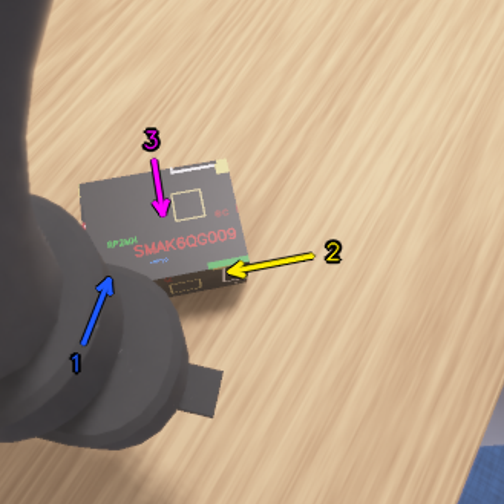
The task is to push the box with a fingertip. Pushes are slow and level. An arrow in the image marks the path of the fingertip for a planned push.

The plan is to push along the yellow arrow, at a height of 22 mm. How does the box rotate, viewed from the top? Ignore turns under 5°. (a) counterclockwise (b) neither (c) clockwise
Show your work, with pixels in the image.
The push goes from (311, 255) to (230, 271).
In the image, it goes mostly left.
The center of mass is at (164, 234).
The push's line passes below the center of mass.
Pushing left, below the center of mass, turns it clockwise.
Answer: c
